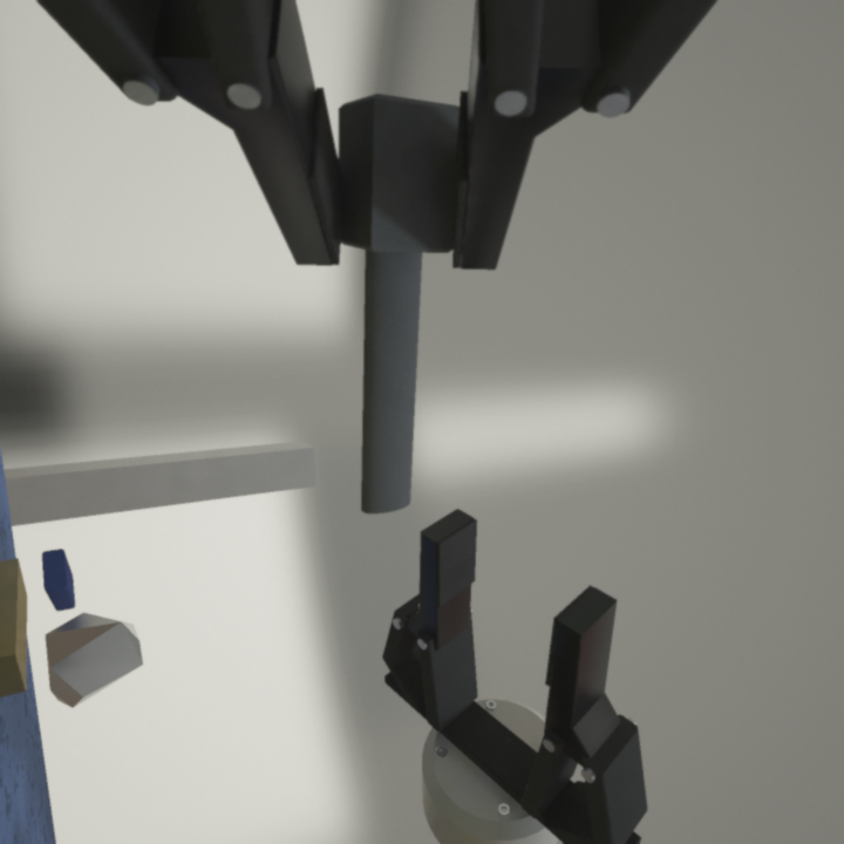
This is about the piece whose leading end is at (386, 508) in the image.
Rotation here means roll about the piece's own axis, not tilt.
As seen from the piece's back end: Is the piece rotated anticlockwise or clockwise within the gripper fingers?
anticlockwise
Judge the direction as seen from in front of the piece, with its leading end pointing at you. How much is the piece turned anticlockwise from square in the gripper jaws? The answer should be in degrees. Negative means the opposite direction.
-28.6
